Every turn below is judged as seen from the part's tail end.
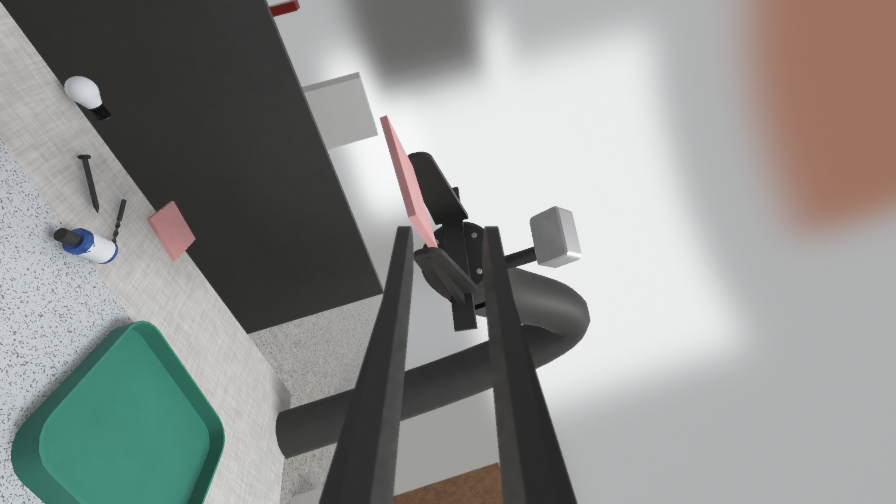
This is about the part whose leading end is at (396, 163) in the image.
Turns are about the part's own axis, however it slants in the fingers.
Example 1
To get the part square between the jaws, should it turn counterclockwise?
yes
